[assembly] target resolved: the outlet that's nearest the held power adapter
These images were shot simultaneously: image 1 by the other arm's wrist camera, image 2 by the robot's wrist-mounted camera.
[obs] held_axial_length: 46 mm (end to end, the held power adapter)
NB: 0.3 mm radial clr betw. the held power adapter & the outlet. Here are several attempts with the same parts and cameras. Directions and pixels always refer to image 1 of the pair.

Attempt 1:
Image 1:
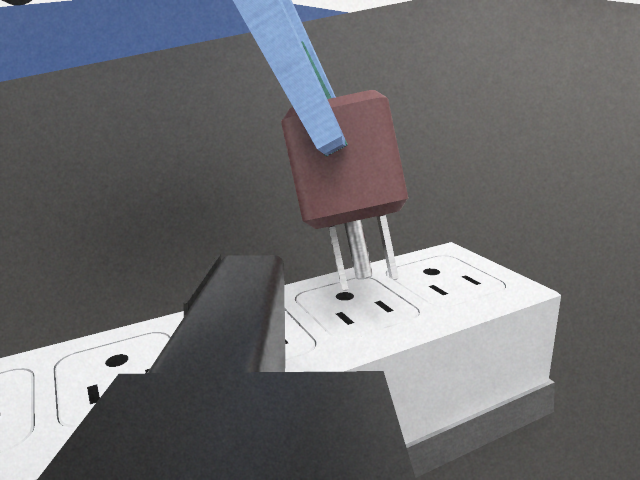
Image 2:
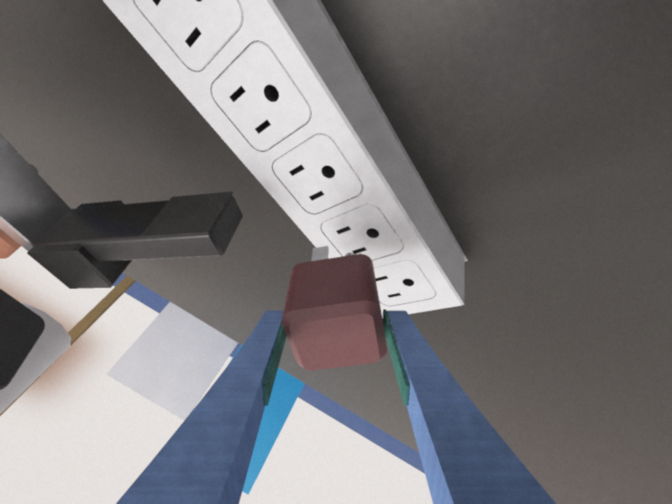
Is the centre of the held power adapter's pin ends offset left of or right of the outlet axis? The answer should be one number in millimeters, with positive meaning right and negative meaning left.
3
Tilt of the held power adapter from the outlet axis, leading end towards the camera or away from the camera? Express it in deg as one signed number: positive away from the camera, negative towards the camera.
-17
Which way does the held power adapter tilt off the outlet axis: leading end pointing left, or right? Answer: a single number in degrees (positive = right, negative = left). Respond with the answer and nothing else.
11
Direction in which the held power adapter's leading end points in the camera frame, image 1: [0.21, 0.98, 0.06]

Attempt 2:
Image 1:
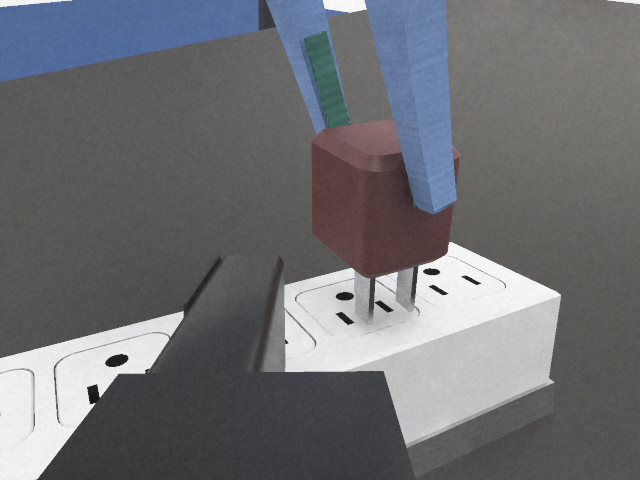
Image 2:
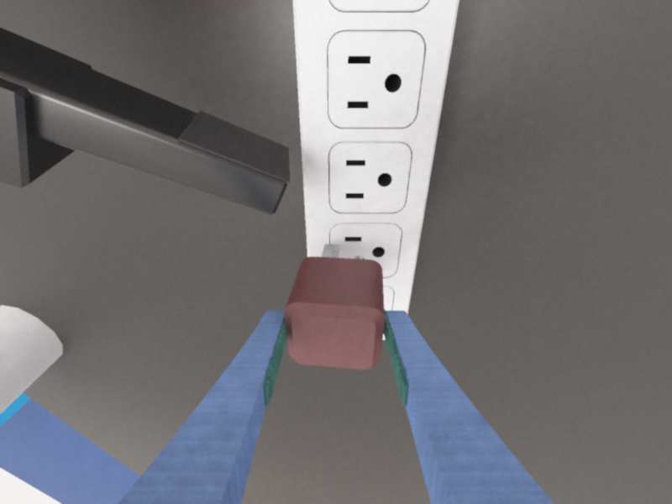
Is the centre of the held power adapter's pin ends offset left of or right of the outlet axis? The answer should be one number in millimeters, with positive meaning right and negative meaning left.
5
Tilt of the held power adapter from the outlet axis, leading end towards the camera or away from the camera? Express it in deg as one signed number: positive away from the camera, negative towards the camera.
5
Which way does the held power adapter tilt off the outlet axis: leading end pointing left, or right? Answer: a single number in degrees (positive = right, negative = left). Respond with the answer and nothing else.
-3
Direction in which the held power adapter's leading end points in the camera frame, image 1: [0.00, 0.89, 0.45]

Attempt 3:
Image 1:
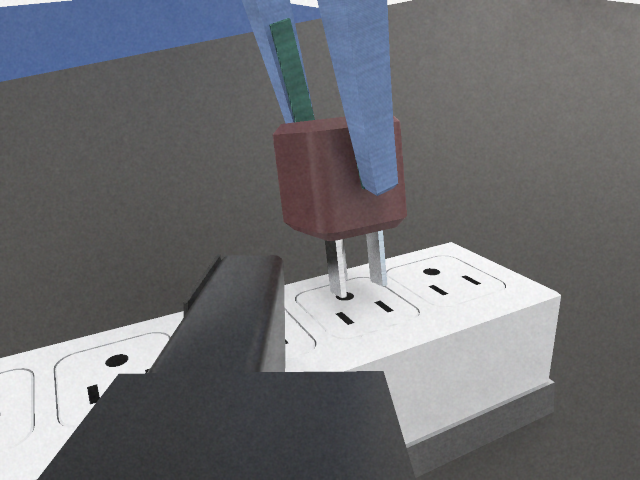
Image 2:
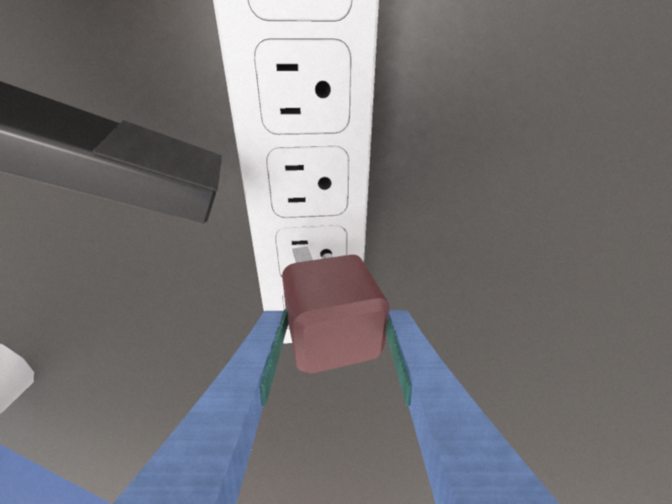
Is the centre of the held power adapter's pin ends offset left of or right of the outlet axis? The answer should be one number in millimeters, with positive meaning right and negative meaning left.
-1
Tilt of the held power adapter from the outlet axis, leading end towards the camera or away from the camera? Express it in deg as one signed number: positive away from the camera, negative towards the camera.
-9
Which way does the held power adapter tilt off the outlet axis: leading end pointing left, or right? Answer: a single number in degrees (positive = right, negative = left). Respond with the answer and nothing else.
5
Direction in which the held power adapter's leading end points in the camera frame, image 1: [0.11, 0.97, 0.22]

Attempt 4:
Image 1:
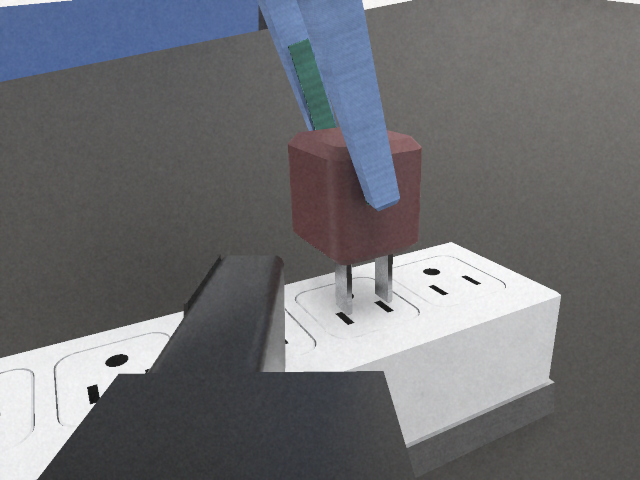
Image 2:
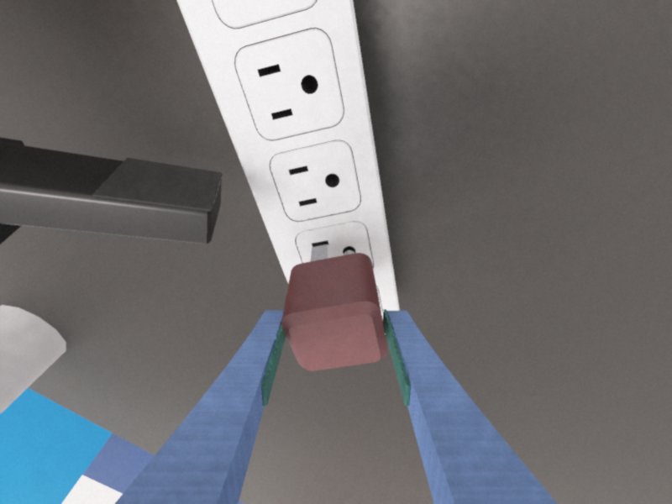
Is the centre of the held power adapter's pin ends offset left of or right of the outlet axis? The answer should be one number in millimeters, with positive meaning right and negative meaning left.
0
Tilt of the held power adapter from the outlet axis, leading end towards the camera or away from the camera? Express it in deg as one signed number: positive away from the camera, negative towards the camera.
0
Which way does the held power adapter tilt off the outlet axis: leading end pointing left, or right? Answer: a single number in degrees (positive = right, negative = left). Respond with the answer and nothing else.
0
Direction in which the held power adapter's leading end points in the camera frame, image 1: [0.04, 0.93, 0.37]
